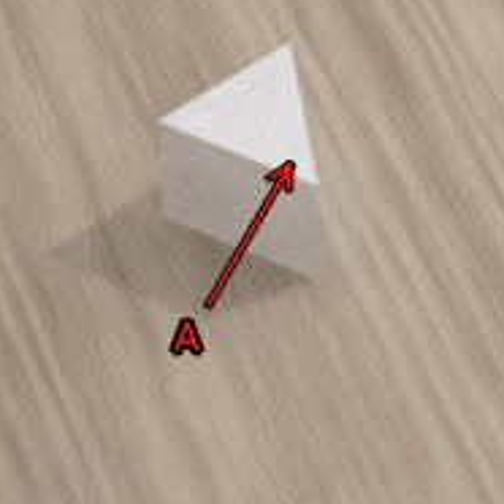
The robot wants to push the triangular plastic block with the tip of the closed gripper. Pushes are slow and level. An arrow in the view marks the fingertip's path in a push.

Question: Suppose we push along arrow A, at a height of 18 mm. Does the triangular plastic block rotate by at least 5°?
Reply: Yes
